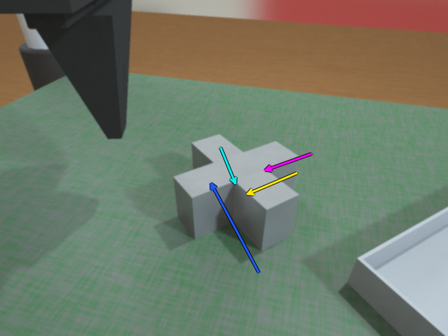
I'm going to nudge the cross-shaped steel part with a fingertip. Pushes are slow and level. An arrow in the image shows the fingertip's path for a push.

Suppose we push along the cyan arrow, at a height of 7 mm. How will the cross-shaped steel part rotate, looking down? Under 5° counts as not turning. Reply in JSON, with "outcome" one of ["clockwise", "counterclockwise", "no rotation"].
{"outcome": "counterclockwise"}
